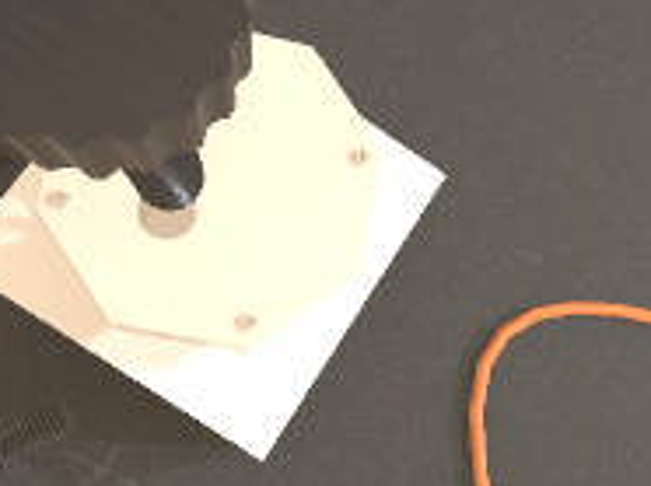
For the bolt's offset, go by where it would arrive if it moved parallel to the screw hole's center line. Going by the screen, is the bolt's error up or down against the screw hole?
The error is down on the screen.

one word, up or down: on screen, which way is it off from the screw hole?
down

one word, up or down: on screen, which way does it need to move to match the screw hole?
up

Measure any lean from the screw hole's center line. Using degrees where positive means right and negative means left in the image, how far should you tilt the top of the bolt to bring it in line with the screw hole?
3°

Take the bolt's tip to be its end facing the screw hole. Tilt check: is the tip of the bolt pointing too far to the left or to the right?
right

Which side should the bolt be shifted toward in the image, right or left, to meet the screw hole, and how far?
Left, 3.6 mm

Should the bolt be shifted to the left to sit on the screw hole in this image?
Yes
